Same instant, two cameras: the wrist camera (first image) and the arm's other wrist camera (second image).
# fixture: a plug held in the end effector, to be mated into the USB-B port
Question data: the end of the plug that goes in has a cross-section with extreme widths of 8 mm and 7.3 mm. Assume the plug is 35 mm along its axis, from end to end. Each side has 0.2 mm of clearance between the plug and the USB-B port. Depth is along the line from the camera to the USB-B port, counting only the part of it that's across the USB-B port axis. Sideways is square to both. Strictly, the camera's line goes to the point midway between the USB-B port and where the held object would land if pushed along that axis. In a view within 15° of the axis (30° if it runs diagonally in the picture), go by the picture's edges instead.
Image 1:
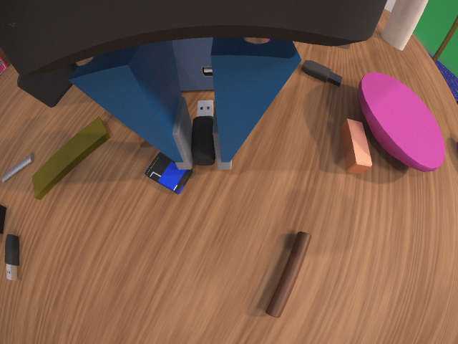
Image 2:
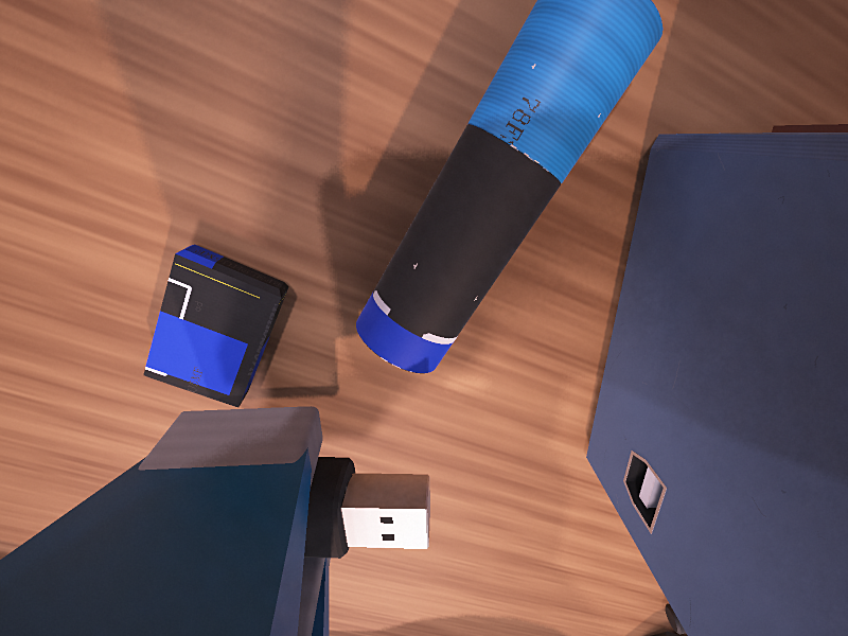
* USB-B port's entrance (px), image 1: (208, 71)
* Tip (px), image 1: (205, 104)
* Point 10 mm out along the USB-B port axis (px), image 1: (207, 80)
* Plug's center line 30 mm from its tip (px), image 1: (204, 152)
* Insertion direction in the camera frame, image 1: [0.00, -0.91, 0.42]
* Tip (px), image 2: (429, 507)
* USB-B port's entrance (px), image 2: (642, 487)
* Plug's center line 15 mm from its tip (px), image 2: (329, 505)
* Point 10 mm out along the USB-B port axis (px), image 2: (577, 490)
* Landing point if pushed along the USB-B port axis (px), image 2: (645, 496)
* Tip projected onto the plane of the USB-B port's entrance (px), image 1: (209, 70)

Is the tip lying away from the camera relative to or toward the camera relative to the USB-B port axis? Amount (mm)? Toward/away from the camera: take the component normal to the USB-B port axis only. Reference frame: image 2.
0 mm

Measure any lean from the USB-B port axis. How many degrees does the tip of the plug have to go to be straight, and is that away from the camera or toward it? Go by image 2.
4.9°, away from the camera

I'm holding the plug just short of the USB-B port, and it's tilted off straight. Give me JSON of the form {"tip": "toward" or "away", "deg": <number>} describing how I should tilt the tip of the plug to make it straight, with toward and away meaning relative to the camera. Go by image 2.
{"tip": "away", "deg": 4.9}

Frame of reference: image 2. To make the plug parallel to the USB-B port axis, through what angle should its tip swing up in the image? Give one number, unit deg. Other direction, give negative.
+3.7

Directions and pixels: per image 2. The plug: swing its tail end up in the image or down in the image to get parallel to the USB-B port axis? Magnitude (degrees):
Down, 3.7 deg

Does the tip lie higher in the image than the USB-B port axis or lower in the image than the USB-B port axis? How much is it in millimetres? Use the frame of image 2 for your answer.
Lower, 1 mm

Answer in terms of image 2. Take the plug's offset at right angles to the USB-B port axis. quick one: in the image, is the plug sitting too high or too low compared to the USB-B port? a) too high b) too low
b

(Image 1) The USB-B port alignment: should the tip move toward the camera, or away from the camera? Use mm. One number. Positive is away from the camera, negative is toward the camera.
+1

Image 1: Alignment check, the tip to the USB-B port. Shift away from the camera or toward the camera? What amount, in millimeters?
Away, 1 mm
